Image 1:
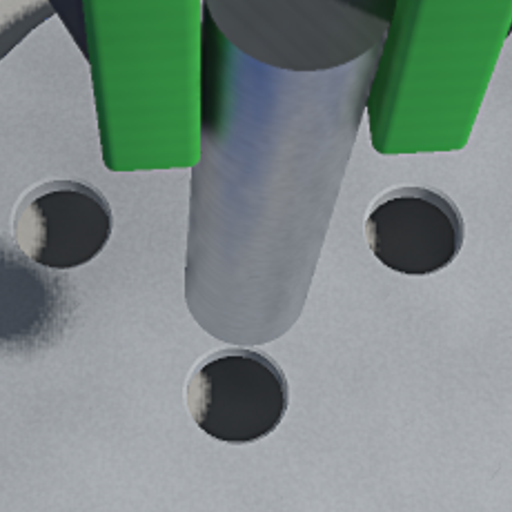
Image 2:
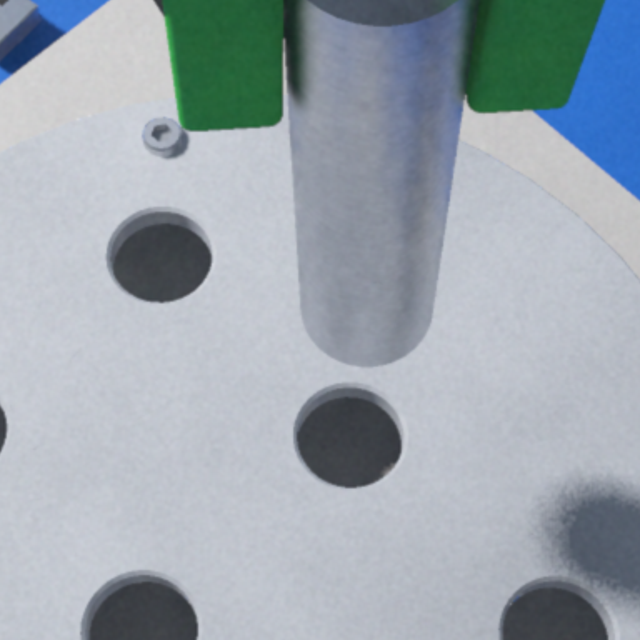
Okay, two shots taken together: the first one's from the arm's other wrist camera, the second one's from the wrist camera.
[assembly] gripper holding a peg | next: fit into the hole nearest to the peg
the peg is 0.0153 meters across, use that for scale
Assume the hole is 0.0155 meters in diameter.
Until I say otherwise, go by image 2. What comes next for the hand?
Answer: It's lined up and straight, so guide it straight in.
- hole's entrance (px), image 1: (235, 393)
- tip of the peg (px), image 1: (245, 288)
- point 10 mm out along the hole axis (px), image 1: (237, 373)
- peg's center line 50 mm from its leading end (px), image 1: (285, 71)
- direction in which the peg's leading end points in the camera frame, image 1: [-0.05, 0.26, 0.96]
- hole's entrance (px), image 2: (350, 435)
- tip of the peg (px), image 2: (366, 305)
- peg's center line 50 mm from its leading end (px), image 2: (378, 43)
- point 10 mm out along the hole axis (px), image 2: (353, 410)
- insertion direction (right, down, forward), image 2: [-0.01, 0.35, 0.94]
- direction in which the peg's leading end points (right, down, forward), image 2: [0.02, 0.35, 0.94]
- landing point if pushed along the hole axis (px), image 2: (350, 436)
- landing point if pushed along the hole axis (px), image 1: (235, 393)
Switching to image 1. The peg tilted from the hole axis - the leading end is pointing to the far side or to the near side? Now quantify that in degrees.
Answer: near side, 0.4°
